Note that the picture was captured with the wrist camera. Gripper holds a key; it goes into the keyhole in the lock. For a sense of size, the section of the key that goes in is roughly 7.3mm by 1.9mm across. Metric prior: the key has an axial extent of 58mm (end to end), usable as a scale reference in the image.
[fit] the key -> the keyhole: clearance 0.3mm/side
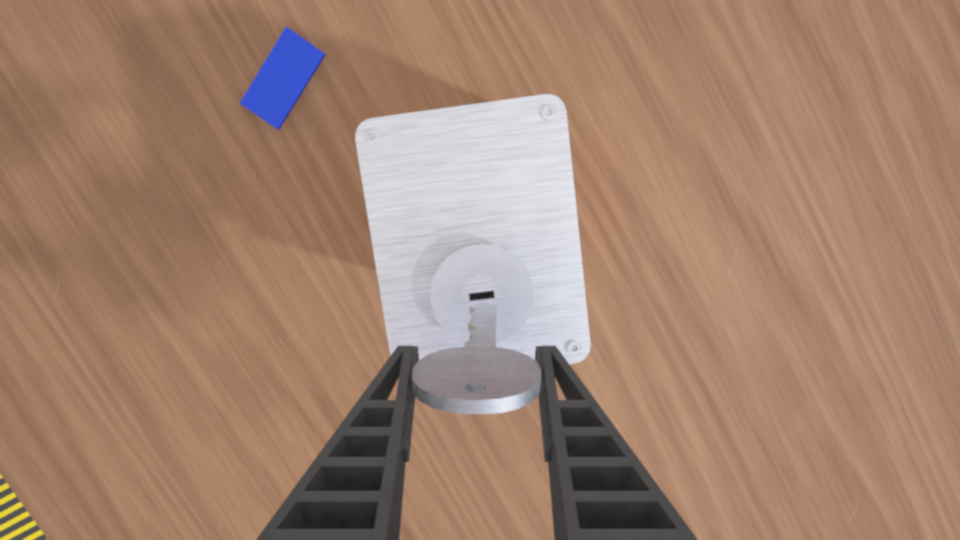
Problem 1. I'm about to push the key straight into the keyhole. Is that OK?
Not yet. Swing the key's rear end 5.7 deg toward the top of the picture, pivoting on its tip. Roll it 7.5 deg anticlockwise, as seen from its rear end. Move the key 0.7 mm to the left and 2.5 mm toward the bottom of the picture. Then push it straight in.
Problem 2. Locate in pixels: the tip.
(483, 305)
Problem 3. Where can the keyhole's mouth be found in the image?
(481, 295)
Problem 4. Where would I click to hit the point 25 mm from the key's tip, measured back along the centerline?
(480, 340)
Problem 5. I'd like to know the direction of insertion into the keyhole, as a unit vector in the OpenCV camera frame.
[0.02, -0.18, 0.98]
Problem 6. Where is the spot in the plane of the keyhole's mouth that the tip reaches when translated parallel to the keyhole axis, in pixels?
(483, 287)
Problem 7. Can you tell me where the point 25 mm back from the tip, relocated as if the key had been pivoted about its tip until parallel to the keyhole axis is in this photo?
(482, 329)
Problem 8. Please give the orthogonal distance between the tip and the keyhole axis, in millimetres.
2.6
